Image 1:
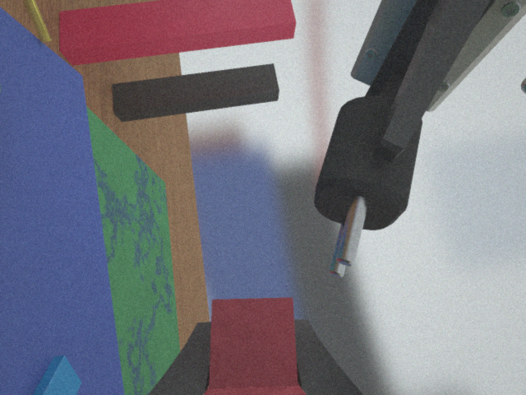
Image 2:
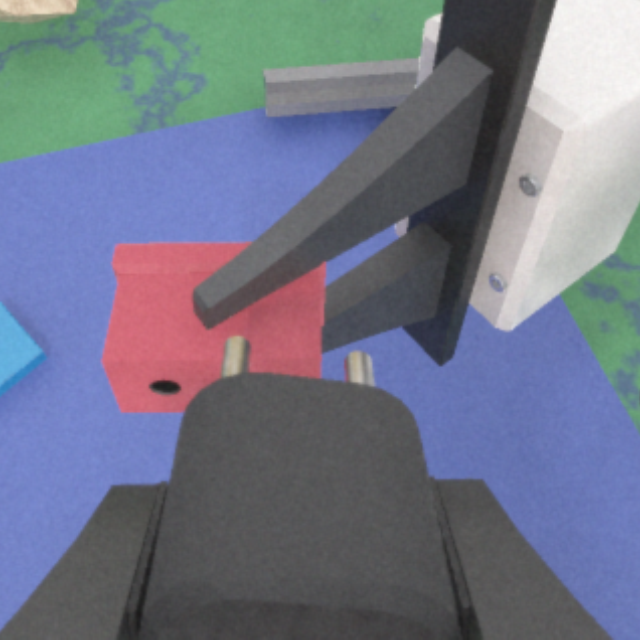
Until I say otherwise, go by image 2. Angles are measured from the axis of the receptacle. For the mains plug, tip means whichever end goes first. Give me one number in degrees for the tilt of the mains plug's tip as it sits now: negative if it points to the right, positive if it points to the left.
-2°

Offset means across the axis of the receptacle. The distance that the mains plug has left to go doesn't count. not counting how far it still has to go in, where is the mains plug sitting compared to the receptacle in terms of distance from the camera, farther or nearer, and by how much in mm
nearer, 24.4 mm

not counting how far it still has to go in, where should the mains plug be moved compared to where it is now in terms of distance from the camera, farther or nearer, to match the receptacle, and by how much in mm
farther, 24.4 mm

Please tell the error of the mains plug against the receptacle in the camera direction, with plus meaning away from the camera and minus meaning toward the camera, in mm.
-24.4 mm

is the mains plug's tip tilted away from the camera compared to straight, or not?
yes

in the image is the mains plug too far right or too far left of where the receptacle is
too far right

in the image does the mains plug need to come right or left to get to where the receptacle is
left

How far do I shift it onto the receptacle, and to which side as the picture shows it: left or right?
13.6 mm to the left

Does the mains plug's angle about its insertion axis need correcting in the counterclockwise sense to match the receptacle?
Yes.

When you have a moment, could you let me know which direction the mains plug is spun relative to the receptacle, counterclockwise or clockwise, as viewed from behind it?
Clockwise

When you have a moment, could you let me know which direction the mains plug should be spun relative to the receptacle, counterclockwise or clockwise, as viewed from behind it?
Counterclockwise

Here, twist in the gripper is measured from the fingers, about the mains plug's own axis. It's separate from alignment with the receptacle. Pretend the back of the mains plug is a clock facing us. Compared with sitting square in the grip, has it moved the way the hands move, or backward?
It has moved the way the hands move, 9°.

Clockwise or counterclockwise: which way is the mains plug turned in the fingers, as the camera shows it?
clockwise

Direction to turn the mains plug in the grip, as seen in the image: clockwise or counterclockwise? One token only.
counterclockwise
